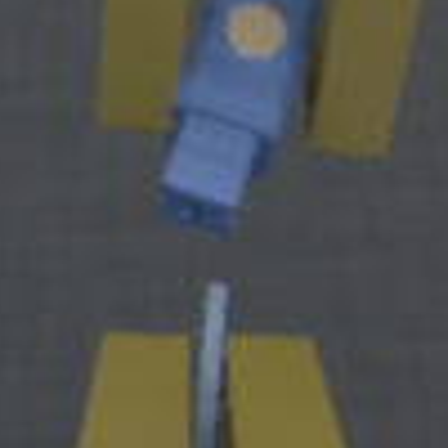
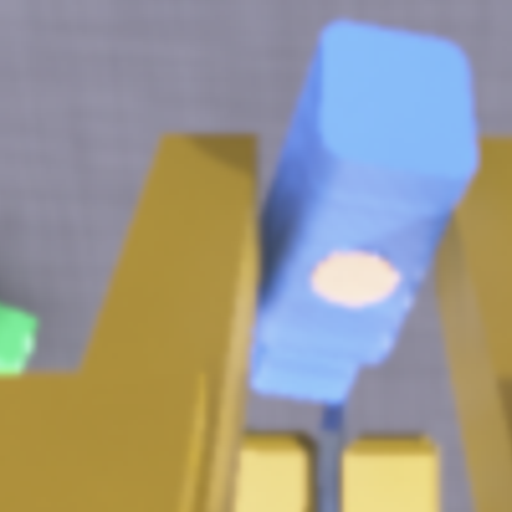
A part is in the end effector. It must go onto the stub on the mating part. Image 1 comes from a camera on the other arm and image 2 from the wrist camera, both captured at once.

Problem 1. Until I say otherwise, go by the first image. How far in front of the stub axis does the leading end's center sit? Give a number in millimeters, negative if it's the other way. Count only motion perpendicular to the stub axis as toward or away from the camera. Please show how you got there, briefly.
The first image: leading end at (194,212), stub at (219,293)
The second image: leading end at (298,337), stub at (334,406)
Let g be the gap along the axis, d the offset away from the first image's camera, and s the offset to the right in the first image
s ≈ -4.5 mm
In the first image it looks 10.8 mm out along the axis: 0.95 g - 0.32 d = 10.8
In the second image it looks 7.3 mm out along the axis: 0.53 g + 0.85 d - 0.03 s = 7.3
Solving: g = 11.7 mm, d = 1.1 mm
Answer: -1.1

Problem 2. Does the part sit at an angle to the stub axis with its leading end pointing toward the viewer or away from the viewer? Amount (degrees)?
Away, 2°

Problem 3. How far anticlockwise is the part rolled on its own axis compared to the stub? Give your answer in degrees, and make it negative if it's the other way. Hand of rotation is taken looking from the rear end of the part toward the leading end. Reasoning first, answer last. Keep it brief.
Across its leading end, its midline runs from (158,199) to (230,225)
Matched to the stub, that would run from (159,202) to (230,222)
So it's rolled about 10° anticlockwise
Answer: 10

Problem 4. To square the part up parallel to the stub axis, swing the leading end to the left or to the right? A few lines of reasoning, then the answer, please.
Leading end at (194,212)
30 mm back along its center line: (256,37)
If it were straight, that would be at (211,32)
The difference has a component of 45.0 px to the right
At about 6.4 px/mm, that's 45.0 / 6.4 = 7.0 mm
Its rear end leans asin(7.0 / 30) = 13° that way, so its leading end points to the left
Answer: Right

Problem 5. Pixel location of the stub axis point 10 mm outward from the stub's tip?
(225,223)

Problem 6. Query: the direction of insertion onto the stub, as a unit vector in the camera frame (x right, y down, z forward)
[-0.10, 0.82, -0.56]

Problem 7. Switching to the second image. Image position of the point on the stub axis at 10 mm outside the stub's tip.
(335,357)

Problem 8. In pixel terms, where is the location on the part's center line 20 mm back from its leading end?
(339,238)

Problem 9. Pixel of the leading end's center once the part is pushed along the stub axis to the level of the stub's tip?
(299,396)

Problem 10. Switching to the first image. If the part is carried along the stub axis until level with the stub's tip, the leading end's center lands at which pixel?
(186,292)

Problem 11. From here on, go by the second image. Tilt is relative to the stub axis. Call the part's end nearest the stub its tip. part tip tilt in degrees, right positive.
-13
